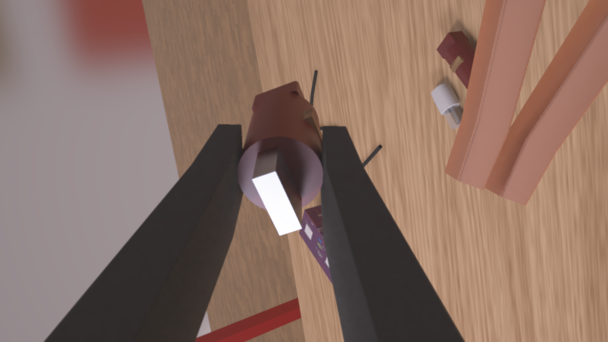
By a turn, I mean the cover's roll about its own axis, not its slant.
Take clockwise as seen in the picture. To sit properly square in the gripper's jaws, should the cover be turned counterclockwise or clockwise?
clockwise

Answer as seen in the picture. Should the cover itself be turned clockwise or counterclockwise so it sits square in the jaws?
clockwise
